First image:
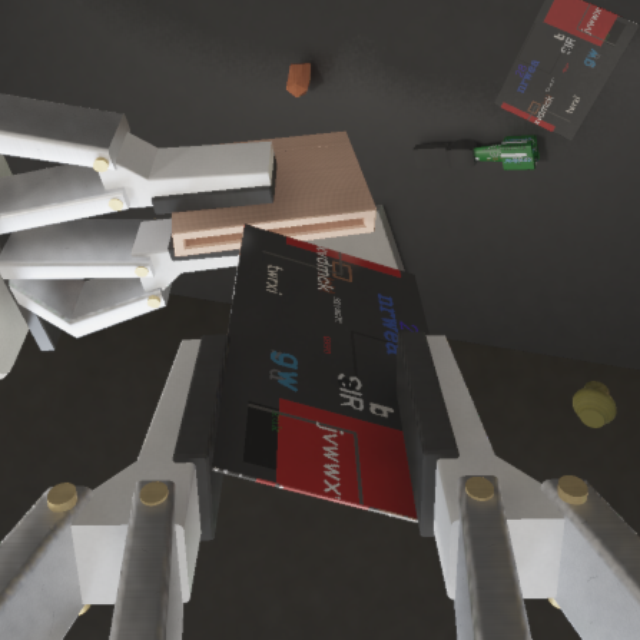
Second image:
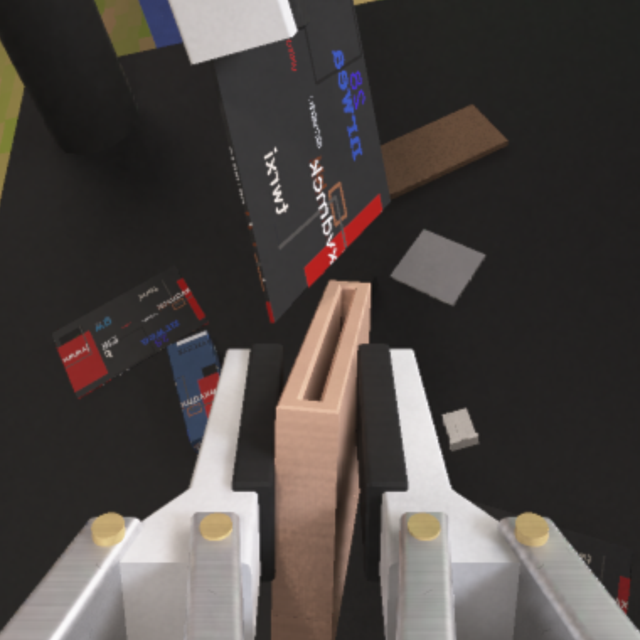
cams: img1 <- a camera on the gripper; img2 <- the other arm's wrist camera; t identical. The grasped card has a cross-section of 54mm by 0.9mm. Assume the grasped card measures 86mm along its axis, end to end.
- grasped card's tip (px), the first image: (330, 250)
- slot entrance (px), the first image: (276, 233)
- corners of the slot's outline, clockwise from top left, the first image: (184, 240), (365, 218), (364, 225), (185, 247)
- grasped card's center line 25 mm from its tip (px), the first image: (333, 301)
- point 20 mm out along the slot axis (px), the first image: (286, 280)
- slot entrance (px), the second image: (332, 332)
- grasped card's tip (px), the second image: (338, 255)
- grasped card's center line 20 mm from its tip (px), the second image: (319, 165)
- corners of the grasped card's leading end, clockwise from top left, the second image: (385, 204), (388, 204), (278, 319), (274, 319)
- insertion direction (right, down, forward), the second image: [-0.03, 0.99, 0.13]
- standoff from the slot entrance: 11.0 mm
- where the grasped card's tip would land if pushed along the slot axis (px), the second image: (336, 306)
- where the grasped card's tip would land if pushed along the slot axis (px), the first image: (323, 225)

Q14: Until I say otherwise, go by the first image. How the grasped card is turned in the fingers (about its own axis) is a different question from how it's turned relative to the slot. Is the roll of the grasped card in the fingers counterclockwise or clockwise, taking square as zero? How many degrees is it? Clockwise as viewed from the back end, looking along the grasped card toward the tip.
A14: 20.5 deg clockwise

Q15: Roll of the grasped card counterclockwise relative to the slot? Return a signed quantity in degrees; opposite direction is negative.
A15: -20.5

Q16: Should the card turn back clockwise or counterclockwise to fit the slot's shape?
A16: counterclockwise

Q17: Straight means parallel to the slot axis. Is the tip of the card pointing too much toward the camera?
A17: No

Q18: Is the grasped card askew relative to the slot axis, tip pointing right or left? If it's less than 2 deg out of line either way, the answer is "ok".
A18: right

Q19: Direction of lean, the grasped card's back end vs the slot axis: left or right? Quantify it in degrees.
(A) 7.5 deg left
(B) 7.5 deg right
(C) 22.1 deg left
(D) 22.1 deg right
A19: A

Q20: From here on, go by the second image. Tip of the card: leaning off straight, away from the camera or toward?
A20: Away

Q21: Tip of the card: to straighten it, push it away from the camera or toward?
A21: Toward

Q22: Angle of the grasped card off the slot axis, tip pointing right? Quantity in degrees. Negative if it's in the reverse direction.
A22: 12.5
